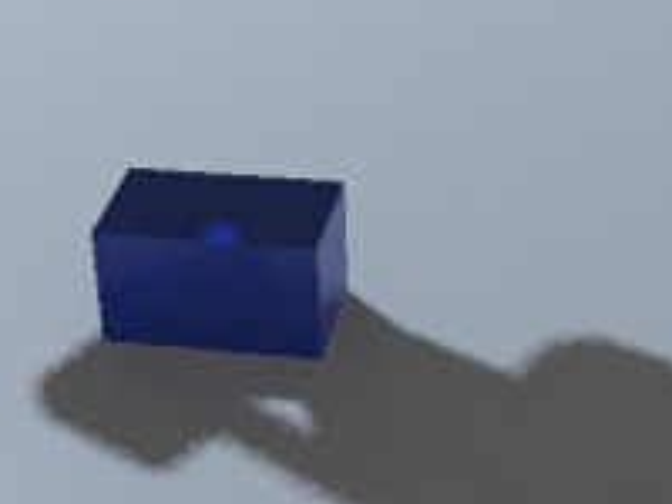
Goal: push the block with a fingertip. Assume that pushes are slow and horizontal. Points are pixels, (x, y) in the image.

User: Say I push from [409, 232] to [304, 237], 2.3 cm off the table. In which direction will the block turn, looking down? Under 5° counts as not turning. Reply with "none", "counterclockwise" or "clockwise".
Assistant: none
